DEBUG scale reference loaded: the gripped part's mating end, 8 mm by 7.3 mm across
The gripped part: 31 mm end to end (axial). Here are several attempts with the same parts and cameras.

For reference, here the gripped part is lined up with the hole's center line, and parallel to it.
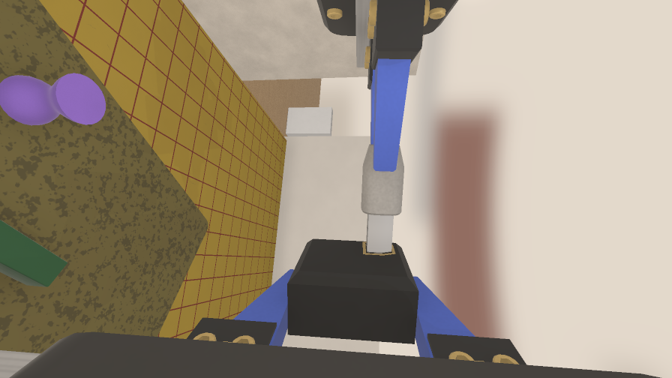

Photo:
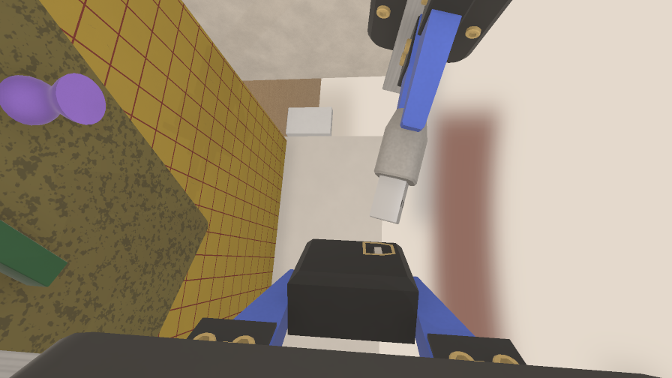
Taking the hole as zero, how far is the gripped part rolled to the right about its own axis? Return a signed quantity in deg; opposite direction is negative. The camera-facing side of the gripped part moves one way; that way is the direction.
-18
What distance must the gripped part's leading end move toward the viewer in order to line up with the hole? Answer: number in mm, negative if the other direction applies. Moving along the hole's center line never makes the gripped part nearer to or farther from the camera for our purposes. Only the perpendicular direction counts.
-6
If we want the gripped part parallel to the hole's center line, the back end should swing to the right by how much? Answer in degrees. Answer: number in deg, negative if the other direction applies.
-11
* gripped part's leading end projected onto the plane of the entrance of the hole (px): (382, 256)
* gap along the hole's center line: 11 mm

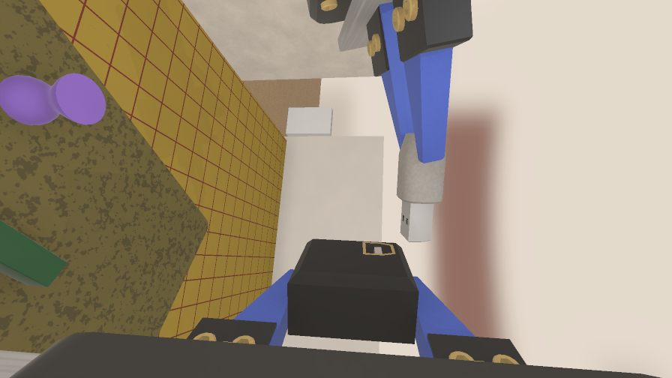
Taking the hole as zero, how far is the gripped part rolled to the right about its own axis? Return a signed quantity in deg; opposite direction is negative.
+8
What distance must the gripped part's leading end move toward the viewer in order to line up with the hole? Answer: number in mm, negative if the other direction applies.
+3
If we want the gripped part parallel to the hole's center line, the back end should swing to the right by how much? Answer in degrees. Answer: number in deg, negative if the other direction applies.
0
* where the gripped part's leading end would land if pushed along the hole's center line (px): (414, 249)
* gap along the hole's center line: 4 mm

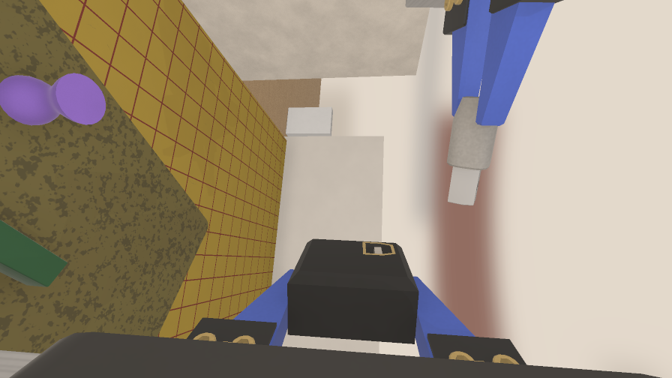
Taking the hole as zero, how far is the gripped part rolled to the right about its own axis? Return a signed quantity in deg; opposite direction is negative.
-26
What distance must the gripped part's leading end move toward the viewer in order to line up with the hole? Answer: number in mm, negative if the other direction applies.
+13
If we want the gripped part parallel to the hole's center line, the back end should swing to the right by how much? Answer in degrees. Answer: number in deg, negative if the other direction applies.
-2
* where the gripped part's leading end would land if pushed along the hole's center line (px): (457, 244)
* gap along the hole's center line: 15 mm

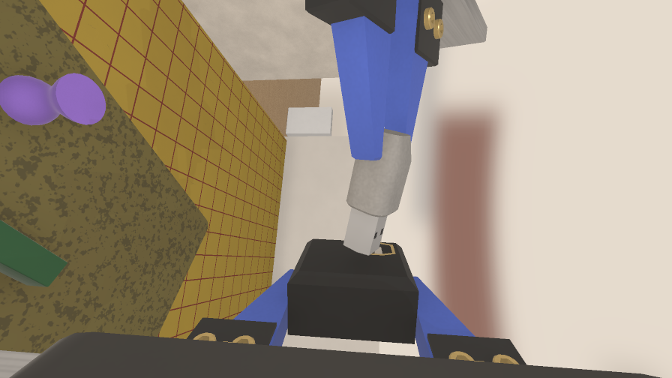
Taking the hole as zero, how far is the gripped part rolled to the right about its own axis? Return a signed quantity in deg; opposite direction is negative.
-30
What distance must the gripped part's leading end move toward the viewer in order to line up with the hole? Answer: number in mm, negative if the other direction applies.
-11
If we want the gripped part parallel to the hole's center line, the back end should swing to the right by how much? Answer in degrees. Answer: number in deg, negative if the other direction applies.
-10
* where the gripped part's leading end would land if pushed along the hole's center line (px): (361, 262)
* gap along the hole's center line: 4 mm

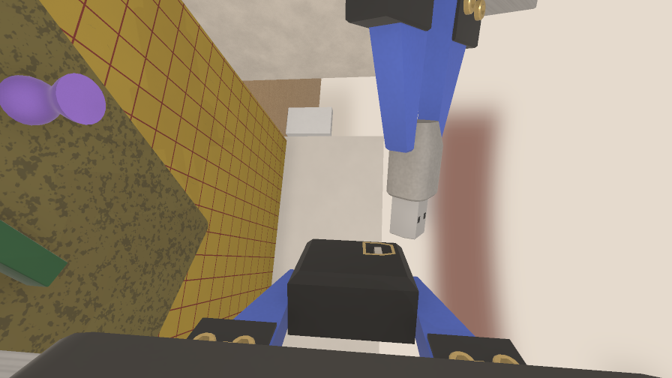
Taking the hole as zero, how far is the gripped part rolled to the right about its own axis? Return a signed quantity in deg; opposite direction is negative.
-37
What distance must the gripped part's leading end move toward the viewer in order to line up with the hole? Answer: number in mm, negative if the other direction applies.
-3
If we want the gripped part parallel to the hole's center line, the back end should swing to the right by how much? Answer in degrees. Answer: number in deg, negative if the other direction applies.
-1
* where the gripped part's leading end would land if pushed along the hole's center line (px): (406, 255)
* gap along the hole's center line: 7 mm

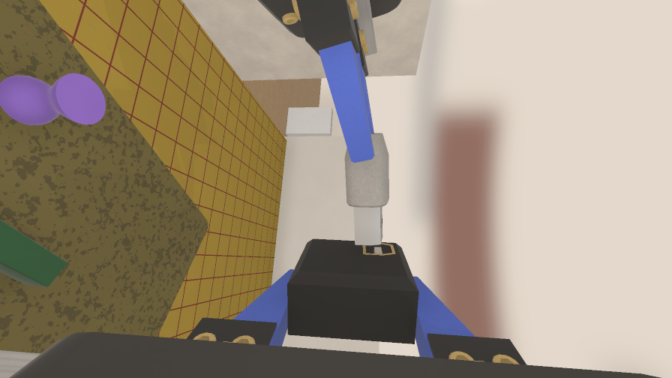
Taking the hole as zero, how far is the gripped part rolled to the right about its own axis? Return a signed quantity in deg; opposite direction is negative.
-10
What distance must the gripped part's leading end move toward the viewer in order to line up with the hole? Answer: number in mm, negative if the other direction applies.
-3
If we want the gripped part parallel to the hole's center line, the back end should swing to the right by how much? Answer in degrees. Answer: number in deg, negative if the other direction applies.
+4
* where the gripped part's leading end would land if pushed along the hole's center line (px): (369, 251)
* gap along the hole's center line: 3 mm
